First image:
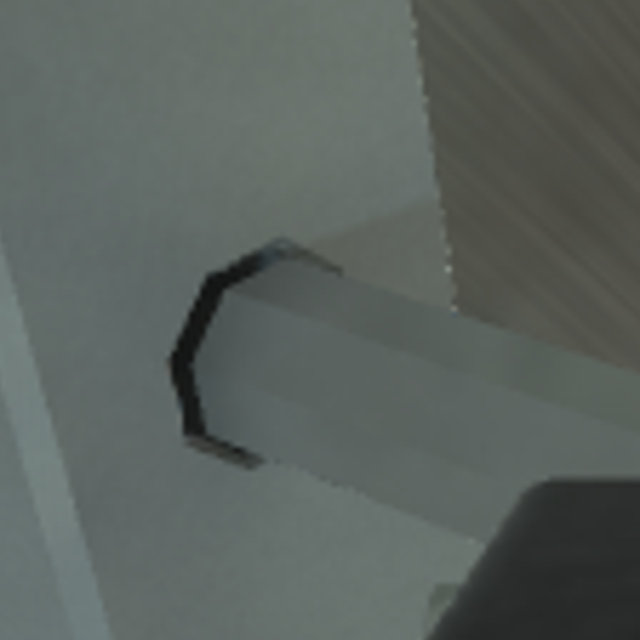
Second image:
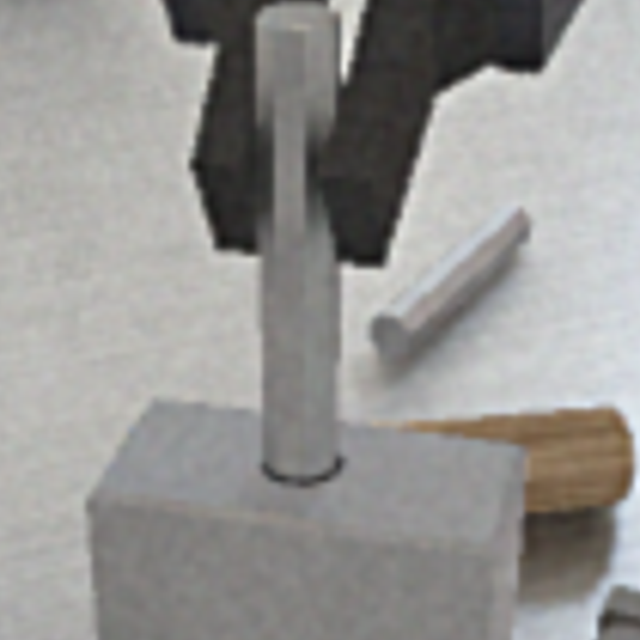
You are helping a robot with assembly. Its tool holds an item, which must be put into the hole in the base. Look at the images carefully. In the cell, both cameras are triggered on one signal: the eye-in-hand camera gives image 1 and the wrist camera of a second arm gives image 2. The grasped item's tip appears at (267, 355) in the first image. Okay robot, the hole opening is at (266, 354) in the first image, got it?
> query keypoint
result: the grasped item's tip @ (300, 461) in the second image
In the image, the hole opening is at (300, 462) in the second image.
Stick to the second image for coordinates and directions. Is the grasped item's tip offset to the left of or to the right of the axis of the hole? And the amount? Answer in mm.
0.0 mm

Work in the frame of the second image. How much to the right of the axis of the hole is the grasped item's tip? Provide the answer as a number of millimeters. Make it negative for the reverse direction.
0.0

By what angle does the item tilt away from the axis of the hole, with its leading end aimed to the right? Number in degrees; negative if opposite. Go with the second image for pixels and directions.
0
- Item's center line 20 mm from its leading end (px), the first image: (540, 454)
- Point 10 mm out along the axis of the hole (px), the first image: (397, 402)
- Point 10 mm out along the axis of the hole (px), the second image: (300, 405)
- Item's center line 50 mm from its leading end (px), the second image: (299, 156)
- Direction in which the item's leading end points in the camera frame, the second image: [0.02, 0.80, 0.59]
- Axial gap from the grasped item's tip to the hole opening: 0.2 mm
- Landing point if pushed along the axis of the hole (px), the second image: (300, 462)
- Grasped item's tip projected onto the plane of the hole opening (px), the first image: (266, 354)
